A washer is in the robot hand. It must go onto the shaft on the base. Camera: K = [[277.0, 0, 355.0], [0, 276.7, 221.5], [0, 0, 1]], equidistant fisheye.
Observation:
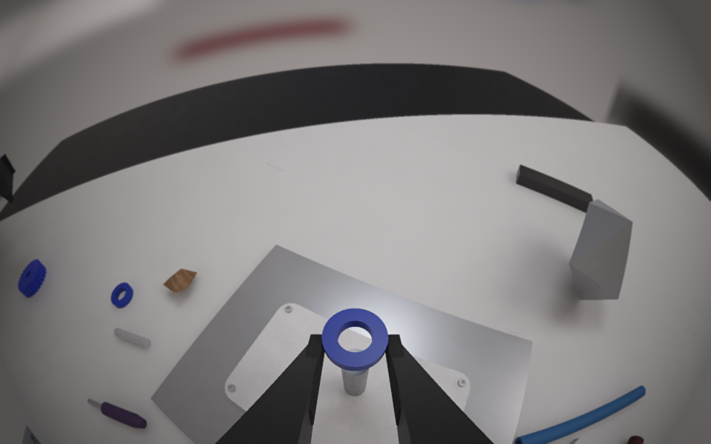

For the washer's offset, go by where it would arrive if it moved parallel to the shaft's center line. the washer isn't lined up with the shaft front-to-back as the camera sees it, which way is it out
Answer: back, away from the camera
